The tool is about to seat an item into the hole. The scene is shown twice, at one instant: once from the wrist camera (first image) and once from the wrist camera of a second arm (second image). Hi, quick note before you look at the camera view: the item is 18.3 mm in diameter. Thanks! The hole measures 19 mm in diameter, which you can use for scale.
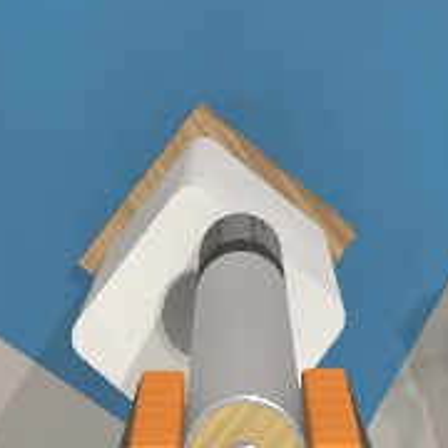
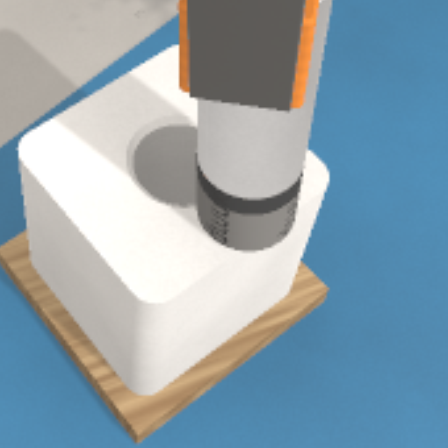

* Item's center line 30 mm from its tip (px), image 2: [253, 116]
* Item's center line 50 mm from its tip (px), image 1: [243, 396]
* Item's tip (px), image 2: [245, 208]
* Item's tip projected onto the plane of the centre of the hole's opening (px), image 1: [240, 252]
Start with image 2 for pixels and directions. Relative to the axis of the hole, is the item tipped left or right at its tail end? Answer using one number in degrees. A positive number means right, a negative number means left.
-4
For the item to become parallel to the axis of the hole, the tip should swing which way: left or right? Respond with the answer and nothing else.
Left
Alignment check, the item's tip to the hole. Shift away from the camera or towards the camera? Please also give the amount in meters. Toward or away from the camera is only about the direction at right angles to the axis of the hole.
Away, 0.009 m
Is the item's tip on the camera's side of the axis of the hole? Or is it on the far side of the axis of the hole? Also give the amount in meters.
Camera's side, 0.009 m
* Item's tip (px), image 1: [240, 253]
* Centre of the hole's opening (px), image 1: [203, 317]
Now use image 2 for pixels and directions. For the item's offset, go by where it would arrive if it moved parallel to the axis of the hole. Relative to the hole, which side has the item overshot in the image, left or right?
Right
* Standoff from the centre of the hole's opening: 0.001 m
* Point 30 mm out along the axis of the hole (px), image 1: [194, 392]
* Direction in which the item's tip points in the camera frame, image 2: [0.13, 0.61, 0.78]
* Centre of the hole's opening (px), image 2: [181, 159]
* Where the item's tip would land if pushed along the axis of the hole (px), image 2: [245, 211]
